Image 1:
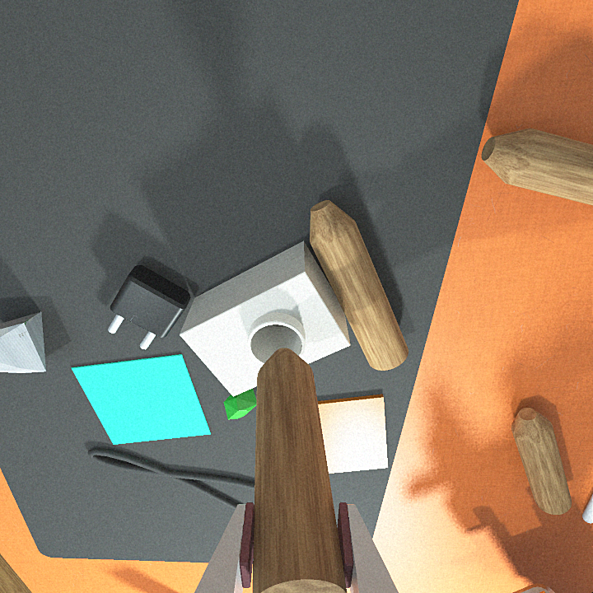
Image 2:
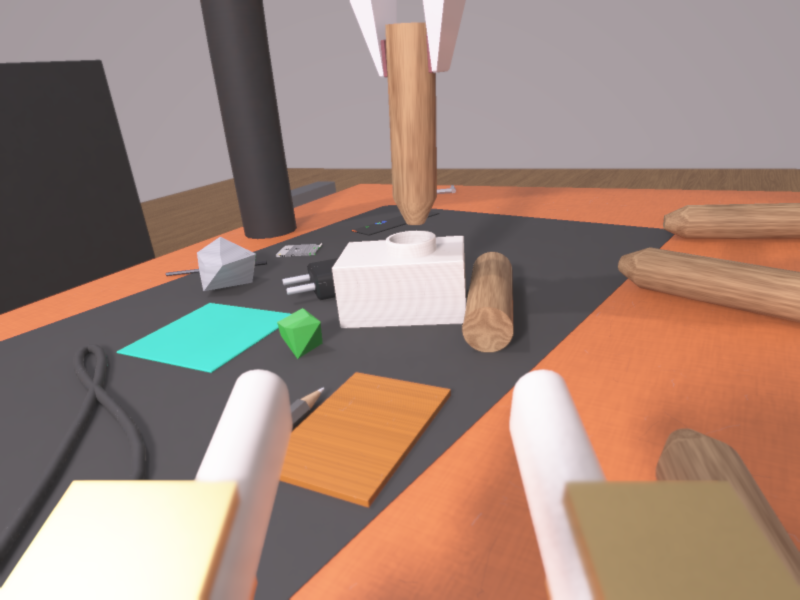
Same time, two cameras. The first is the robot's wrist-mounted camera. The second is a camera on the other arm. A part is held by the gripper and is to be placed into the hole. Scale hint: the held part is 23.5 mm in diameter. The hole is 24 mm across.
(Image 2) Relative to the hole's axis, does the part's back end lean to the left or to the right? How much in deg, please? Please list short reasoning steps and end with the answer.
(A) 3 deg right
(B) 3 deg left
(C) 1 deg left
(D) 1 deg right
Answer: Tip at (415, 222)
50 mm back along its center line: (413, 125)
If it were straight, that would be at (407, 125)
The difference has a component of 5.4 px to the right
At about 1.99 px/mm, that's 5.4 / 1.99 = 2.7 mm
Its back end leans asin(2.7 / 50) = 3° that way, so its tip points to the left
Answer: A

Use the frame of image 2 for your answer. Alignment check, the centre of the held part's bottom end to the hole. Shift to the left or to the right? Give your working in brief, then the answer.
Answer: Tip at (415, 222), hole at (410, 237)
Gap along the axis ≈ 8.5 mm
Pushed straight in, it lands at (416, 237)
Its miss has a component of 6.2 px to the right
Scale that way ≈ 1.83 px/mm
Offset = 6.2 / 1.83 = 3.4 mm
Answer: Left

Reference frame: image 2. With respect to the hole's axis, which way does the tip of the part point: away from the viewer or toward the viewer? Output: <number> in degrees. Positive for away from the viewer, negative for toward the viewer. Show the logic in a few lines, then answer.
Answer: If it were straight, the part would be seen about 76° from end-on
It's seen about 73° from end-on
Its back end leans 76 - 73 = 3° toward the viewer, so its tip points away from the viewer
Answer: +3

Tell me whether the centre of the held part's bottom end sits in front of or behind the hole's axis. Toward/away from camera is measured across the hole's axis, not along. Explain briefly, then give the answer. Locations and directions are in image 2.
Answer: Image 2: tip at (415, 222), hole at (410, 237)
Image 1: tip at (283, 356), hole at (276, 345)
Let g be the gap along the axis, d the offset away from image 2's camera, and s the offset to the right in image 2
s ≈ 3.4 mm
In image 2 it looks 7.7 mm out along the axis: 0.96 g + 0.27 d = 7.7
In image 1 it looks 4.5 mm out along the axis: 0.61 g - 0.61 d - 0.51 s = 4.5
Solving: g = 8.5 mm, d = -1.7 mm
Answer: In front
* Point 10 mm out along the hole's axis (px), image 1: (275, 359)
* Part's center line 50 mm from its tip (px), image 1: (290, 449)
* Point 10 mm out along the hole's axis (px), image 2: (409, 219)
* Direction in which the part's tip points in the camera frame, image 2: [0.04, 0.91, 0.42]
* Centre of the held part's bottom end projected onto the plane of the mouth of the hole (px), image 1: (284, 345)
